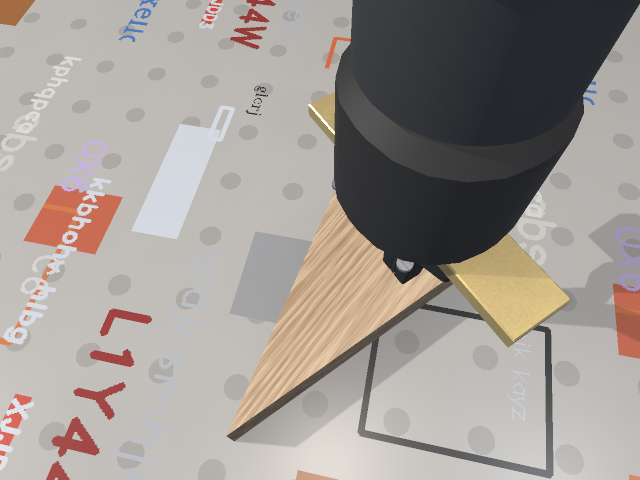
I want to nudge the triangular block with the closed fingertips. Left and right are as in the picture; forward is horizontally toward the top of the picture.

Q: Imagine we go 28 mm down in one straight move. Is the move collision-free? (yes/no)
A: no
